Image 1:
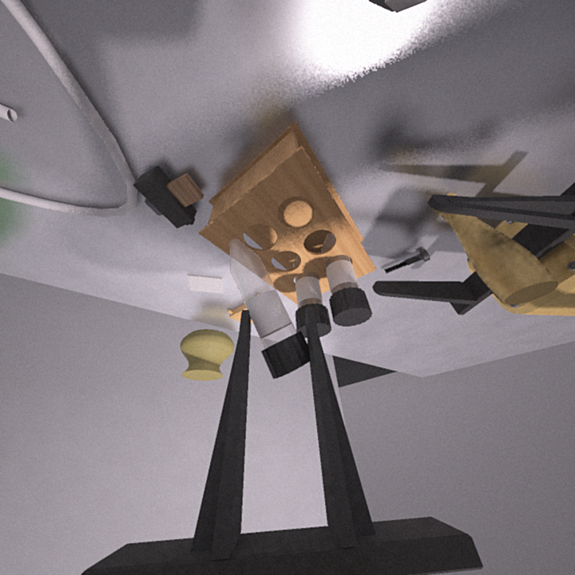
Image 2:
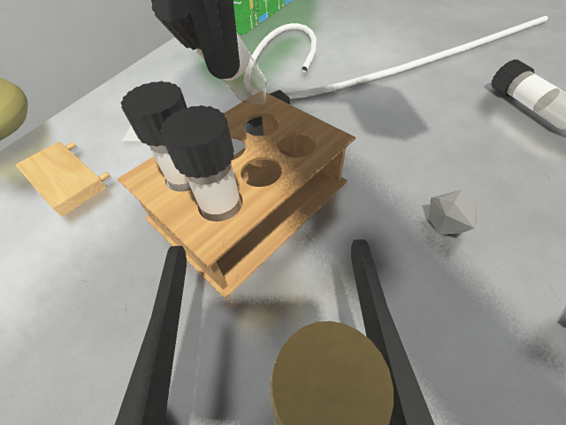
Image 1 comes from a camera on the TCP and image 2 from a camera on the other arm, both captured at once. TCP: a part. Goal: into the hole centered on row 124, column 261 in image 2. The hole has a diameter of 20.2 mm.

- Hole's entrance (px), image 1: (260, 238)
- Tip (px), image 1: (234, 240)
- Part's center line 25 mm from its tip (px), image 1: (251, 278)
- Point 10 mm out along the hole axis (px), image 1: (259, 249)
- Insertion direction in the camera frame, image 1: [-0.05, -0.79, 0.61]
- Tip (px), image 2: (261, 101)
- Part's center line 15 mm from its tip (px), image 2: (251, 87)
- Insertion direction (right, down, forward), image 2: [0.04, 0.60, 0.80]
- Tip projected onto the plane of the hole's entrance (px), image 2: (262, 108)
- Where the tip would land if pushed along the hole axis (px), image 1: (234, 235)

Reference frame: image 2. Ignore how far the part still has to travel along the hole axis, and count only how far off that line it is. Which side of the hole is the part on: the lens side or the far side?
the far side

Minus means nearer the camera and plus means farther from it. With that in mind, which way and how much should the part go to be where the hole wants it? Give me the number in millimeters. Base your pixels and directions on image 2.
-14.6 mm

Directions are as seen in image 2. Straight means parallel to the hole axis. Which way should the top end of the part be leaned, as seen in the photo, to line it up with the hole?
Right

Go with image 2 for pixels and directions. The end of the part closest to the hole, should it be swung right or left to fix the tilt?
It should be swung left.

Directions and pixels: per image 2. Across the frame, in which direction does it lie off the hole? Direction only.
right

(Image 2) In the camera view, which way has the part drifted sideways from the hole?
To the right

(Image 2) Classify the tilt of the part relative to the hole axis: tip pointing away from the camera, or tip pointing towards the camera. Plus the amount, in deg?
26 degrees away

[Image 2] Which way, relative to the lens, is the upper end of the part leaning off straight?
Toward the lens
